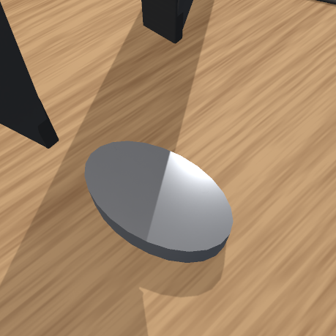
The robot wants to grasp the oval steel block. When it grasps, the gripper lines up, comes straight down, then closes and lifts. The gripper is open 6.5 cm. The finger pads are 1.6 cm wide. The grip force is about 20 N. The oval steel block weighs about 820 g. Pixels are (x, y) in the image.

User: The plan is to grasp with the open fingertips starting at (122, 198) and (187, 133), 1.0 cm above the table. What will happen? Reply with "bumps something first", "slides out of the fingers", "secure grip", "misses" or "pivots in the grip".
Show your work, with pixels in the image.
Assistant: Way in: a finger hits the oval steel block at (103, 185).
Answer: bumps something first
